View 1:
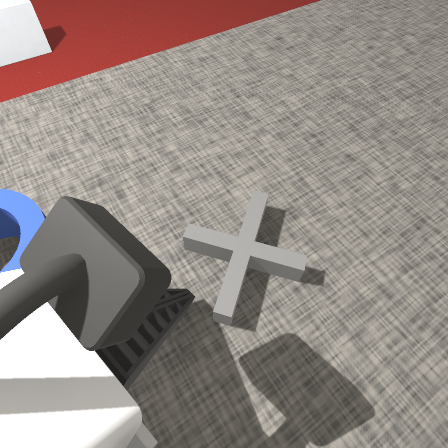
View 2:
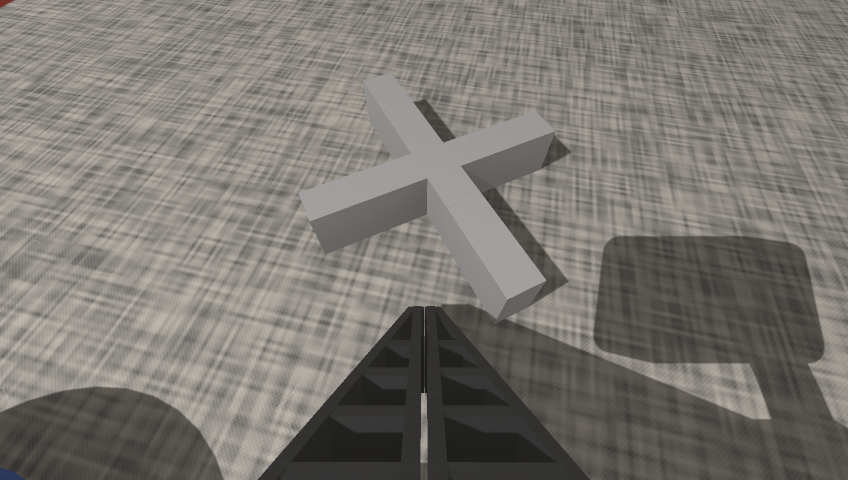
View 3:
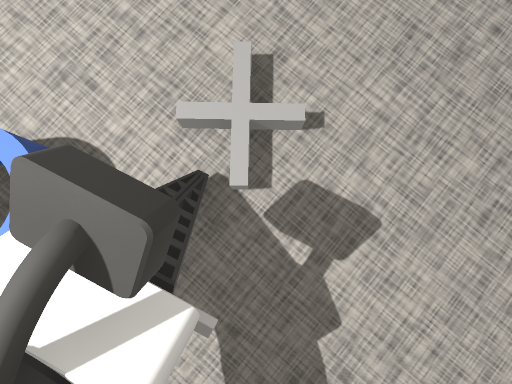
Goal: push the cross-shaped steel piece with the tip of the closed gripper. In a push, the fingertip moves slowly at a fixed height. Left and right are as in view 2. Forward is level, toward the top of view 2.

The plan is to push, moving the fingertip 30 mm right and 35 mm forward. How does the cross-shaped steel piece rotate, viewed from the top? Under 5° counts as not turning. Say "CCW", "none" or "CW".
CCW
